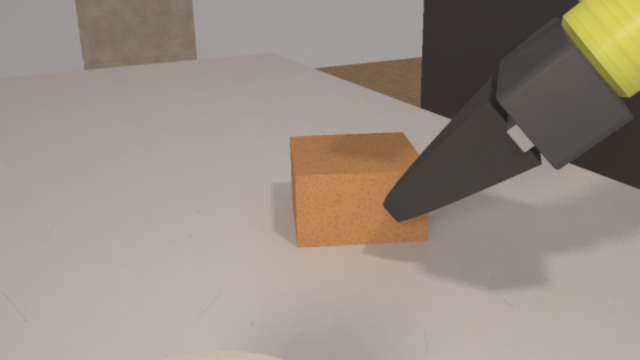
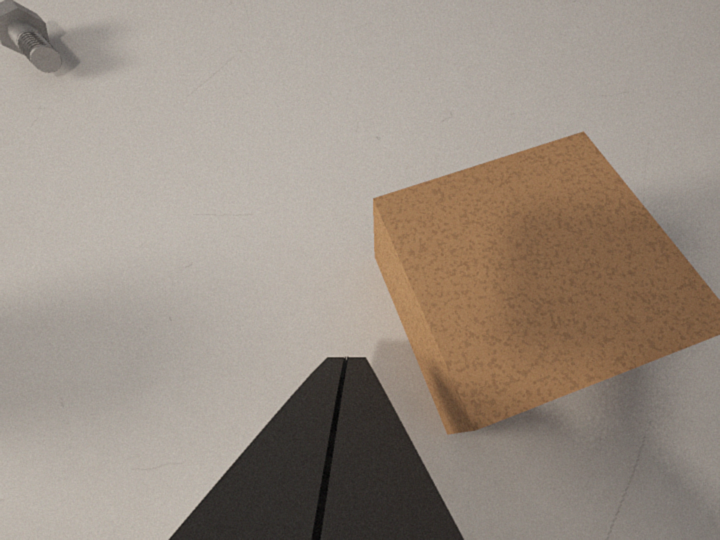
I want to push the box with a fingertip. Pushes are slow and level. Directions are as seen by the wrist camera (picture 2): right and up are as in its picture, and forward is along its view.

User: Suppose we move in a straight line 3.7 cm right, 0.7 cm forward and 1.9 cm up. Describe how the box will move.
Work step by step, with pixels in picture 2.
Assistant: The push goes from (347, 372) to (458, 310).
In picture 2, it goes mostly right.
The center of mass is at (515, 283). Projected to the push's height, it's at (524, 272).
The push's line passes through the center of mass.
Pushing right, through the center of mass, slides it with almost no turn.
Answer: It slides along with almost no turn.
